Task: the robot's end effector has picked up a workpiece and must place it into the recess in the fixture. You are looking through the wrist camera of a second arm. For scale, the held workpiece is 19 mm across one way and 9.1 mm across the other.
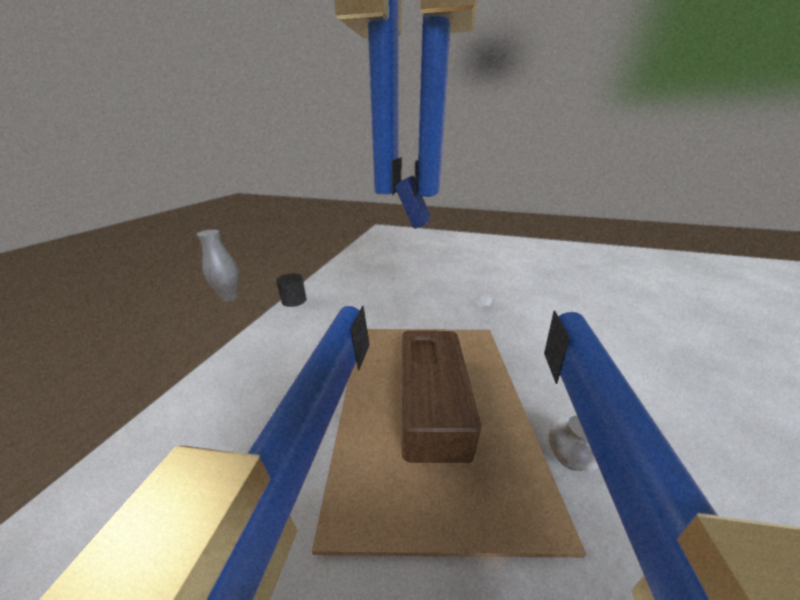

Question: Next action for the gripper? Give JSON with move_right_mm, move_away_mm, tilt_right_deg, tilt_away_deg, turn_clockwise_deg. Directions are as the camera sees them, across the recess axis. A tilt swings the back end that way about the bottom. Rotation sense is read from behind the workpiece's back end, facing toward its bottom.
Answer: {"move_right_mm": 5.2, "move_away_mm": -36.3, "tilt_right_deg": 26, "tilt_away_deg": -3, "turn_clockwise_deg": -12}
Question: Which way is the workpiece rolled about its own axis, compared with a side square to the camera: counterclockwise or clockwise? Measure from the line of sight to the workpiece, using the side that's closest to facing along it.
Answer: clockwise
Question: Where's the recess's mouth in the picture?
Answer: (424, 349)
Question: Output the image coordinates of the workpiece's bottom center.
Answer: (422, 222)
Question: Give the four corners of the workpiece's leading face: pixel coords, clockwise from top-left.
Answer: (419, 221), (430, 216), (426, 224), (414, 229)
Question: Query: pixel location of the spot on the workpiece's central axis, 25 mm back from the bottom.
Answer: (405, 184)
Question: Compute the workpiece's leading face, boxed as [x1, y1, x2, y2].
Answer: [414, 216, 430, 229]
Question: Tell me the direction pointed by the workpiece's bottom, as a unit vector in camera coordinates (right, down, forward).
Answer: [0.44, 0.81, 0.38]
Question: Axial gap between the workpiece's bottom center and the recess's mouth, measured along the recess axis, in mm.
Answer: 72.3 mm
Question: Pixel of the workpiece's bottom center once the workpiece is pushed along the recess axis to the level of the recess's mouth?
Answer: (418, 317)
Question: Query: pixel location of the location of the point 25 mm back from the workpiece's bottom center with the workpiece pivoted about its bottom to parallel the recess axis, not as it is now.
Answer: (424, 180)
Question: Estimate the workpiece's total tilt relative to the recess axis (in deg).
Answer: 26.5°
